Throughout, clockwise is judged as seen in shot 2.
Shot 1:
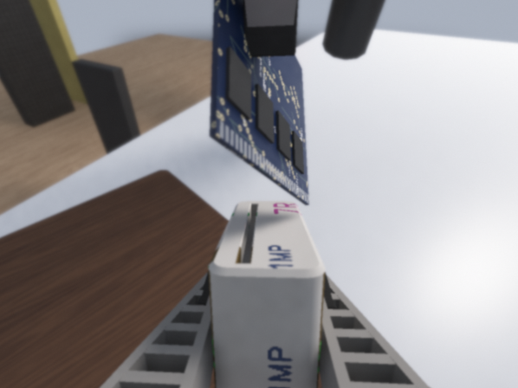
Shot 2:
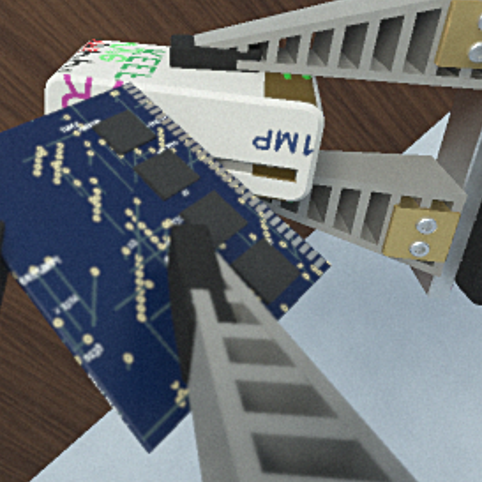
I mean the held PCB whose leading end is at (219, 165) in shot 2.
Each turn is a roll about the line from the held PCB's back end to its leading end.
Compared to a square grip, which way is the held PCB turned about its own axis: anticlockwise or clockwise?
Clockwise
